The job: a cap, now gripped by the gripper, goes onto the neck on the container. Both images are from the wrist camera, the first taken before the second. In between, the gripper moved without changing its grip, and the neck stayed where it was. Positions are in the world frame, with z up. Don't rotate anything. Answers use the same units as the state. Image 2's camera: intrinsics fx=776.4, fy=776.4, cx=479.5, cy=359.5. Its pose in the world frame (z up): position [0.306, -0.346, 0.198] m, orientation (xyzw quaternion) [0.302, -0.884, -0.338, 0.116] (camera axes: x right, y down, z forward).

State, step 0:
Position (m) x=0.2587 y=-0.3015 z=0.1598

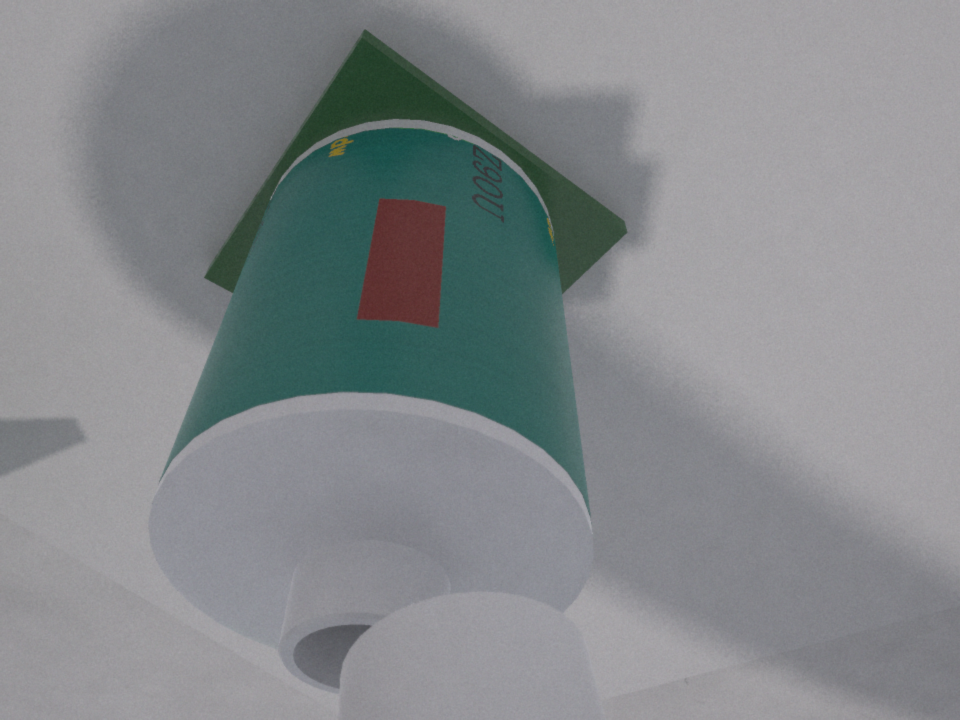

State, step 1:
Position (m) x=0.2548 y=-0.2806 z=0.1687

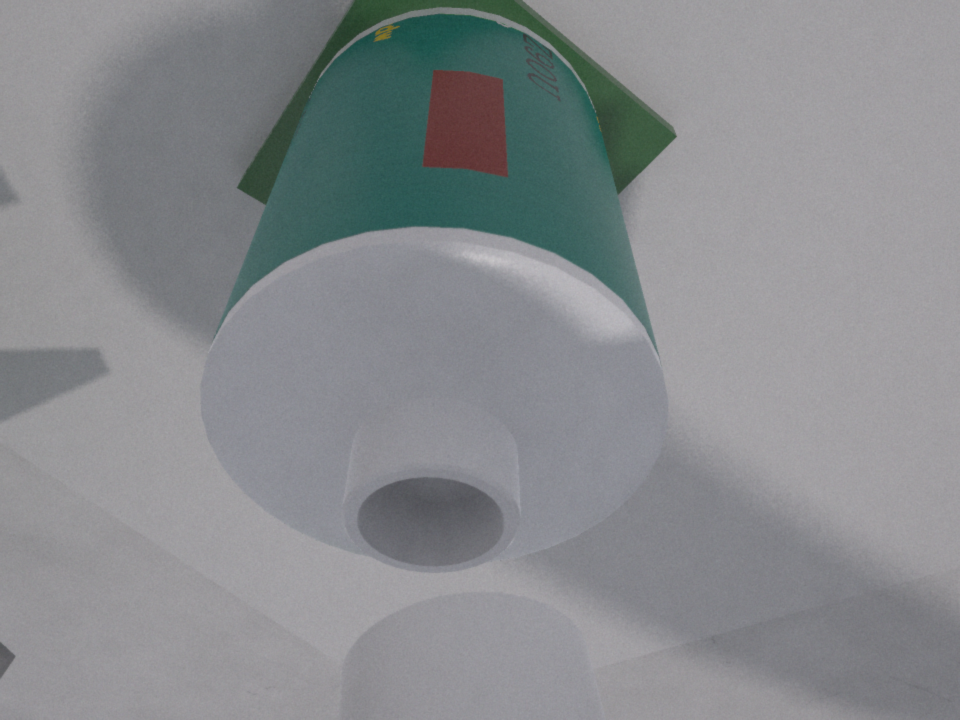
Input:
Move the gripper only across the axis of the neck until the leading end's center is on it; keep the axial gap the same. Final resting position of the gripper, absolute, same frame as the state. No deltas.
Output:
x=0.2586 y=-0.2776 z=0.1687

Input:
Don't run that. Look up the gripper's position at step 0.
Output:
x=0.2587 y=-0.3015 z=0.1598
